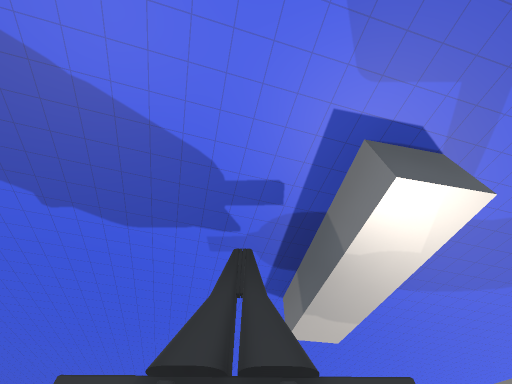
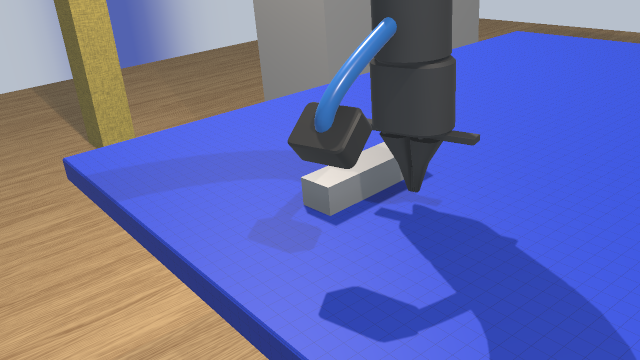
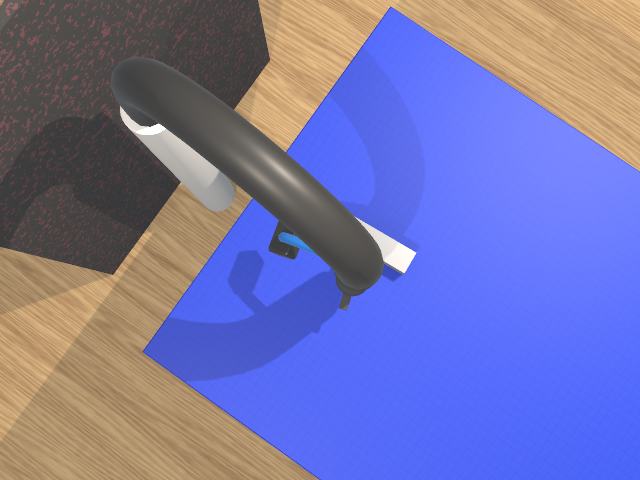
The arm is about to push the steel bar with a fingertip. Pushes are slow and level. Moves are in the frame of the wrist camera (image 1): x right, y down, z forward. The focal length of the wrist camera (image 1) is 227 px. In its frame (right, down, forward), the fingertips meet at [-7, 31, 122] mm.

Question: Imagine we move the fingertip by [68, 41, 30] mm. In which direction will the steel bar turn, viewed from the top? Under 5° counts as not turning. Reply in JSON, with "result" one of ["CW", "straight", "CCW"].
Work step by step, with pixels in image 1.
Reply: The push goes from [243, 250] to [347, 299].
In image 1, it goes mostly right.
The center of mass is at [347, 266]. Projected to the push's height, it's at [346, 262].
The push's line passes below the center of mass.
Pushing right, below the center of mass, turns it counterclockwise.
Answer: {"result": "CCW"}

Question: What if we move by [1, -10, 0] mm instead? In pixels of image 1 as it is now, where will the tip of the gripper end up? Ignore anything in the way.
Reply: [244, 232]

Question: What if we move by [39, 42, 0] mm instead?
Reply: [316, 329]

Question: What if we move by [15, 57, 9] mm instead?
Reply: [269, 345]
